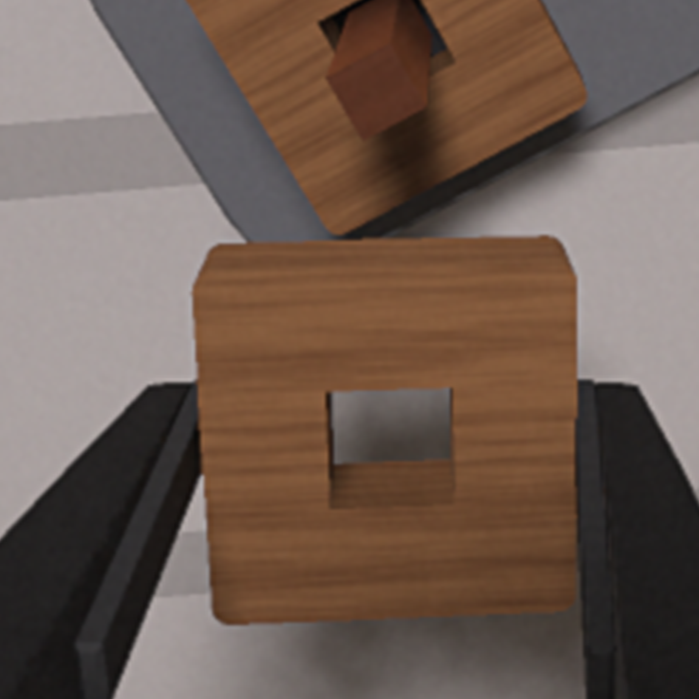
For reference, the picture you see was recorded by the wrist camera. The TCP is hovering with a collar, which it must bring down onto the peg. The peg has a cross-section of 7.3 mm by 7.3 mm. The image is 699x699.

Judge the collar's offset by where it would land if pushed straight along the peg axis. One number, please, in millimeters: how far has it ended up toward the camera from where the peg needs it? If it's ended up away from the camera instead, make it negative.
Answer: -29.5 mm
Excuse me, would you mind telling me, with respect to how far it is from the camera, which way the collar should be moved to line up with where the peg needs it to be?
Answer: Nearer the camera
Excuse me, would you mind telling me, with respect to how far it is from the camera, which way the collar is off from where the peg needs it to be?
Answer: Too far from the camera
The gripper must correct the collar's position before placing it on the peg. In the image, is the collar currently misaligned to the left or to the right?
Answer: To the right
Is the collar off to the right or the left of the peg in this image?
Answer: The right
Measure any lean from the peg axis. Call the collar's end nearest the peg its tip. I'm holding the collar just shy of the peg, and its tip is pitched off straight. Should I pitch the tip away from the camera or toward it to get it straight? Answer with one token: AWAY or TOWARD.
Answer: TOWARD
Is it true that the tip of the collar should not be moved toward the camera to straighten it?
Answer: No
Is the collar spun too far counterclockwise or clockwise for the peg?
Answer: Clockwise
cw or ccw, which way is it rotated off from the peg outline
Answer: cw
